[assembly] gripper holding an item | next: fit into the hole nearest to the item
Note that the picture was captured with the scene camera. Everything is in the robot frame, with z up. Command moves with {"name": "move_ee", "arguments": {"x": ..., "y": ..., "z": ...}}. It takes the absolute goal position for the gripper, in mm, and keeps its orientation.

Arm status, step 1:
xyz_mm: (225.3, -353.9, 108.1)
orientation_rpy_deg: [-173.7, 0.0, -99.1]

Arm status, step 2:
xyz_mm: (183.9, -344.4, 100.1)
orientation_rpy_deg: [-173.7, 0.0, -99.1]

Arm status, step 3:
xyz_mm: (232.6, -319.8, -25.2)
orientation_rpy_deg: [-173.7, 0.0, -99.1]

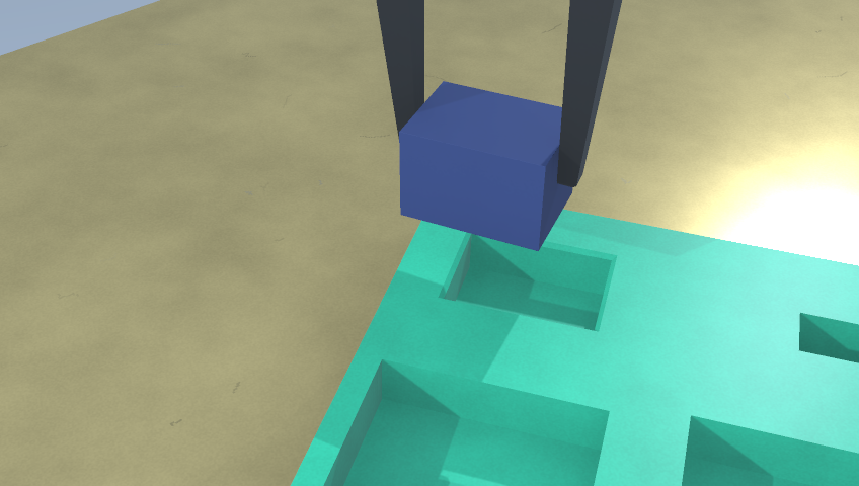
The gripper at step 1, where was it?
(225.3, -353.9, 108.1)
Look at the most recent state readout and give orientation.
[-173.7, 0.0, -99.1]
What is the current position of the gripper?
(232.6, -319.8, -25.2)
